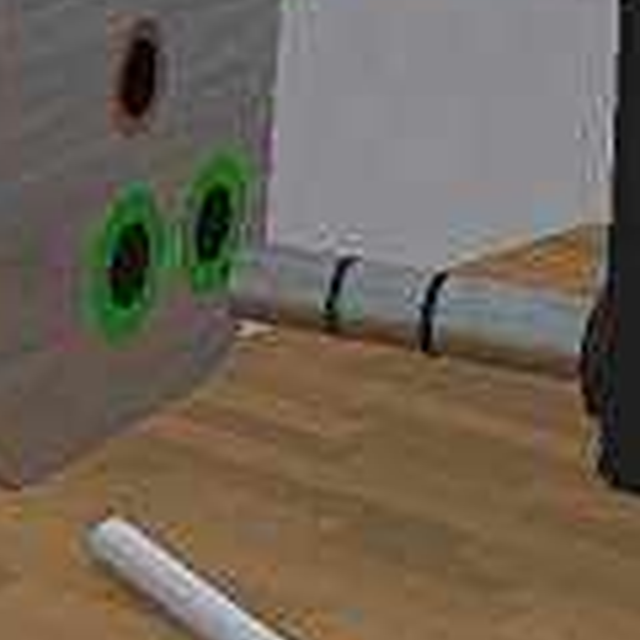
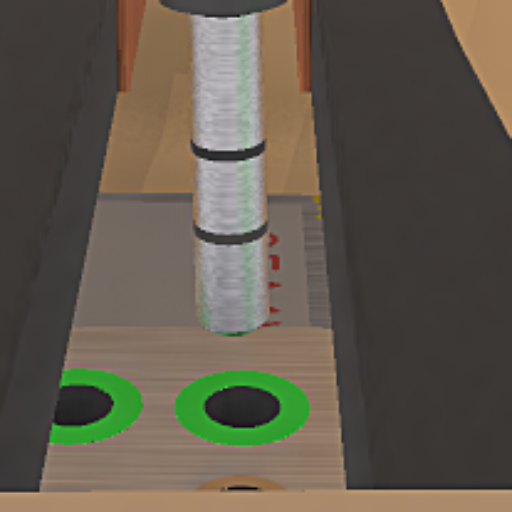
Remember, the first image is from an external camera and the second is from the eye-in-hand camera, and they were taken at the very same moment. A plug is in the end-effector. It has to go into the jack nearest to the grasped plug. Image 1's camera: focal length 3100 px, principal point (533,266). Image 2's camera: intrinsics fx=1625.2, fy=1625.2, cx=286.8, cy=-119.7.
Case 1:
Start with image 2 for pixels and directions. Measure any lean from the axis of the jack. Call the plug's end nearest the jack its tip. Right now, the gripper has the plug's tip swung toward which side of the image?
Right
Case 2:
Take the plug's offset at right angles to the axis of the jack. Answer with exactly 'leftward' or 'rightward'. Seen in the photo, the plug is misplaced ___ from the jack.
leftward
